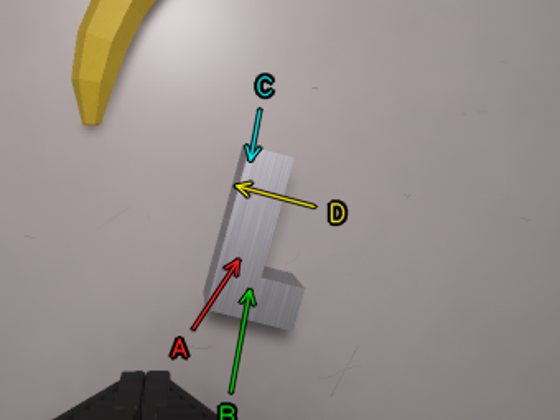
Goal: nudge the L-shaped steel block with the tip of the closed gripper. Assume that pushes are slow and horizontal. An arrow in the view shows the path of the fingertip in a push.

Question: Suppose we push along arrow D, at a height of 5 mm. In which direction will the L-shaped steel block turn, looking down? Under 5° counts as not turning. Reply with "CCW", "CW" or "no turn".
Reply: CCW
